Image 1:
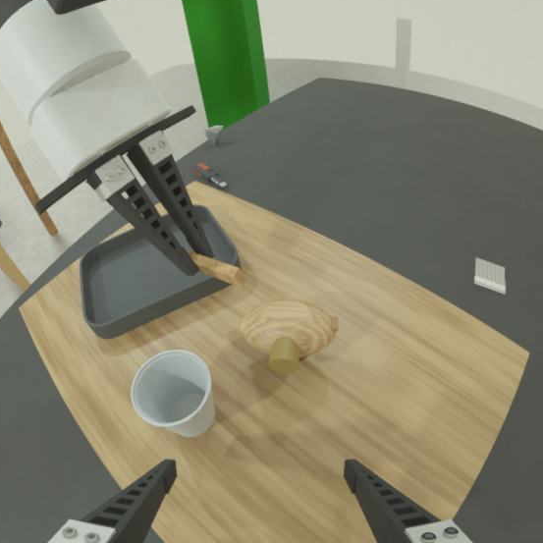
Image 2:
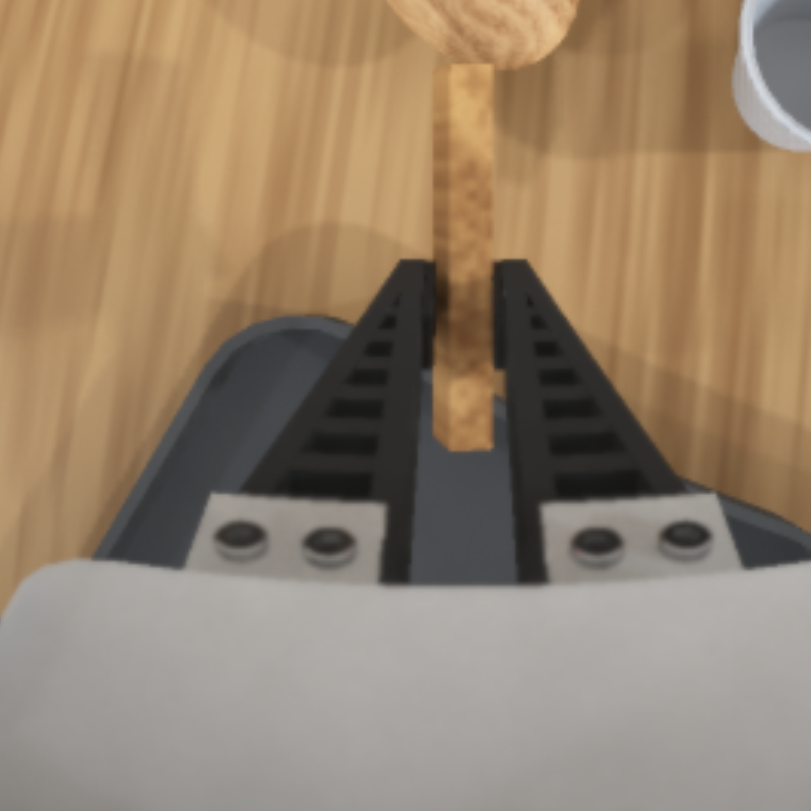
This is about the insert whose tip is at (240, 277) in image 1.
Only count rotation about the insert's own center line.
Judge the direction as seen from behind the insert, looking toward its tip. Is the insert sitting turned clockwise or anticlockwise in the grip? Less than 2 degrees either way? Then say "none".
Clockwise
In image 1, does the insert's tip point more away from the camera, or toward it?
Toward
